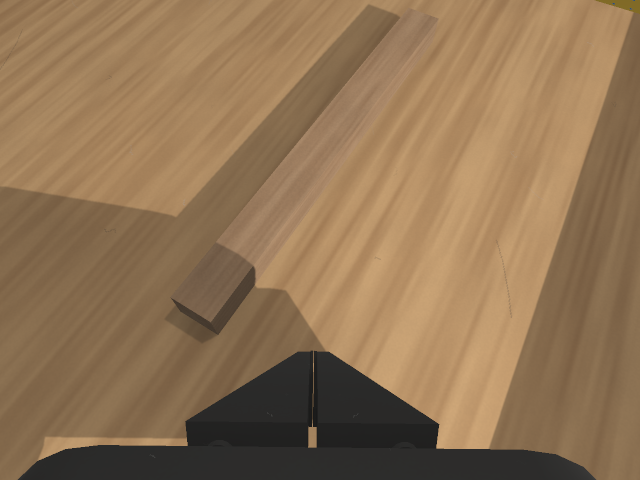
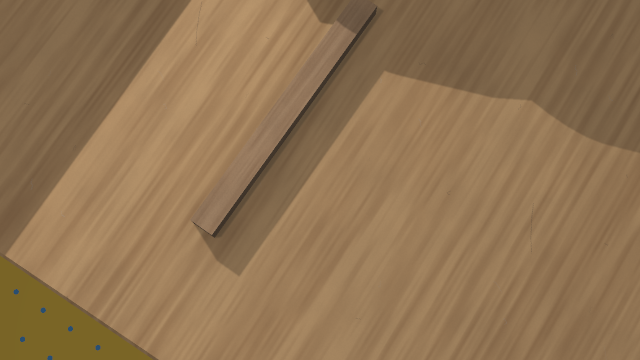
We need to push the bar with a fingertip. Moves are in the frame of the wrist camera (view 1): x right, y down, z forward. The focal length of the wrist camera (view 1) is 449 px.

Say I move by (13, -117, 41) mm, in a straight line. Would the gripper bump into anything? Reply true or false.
false
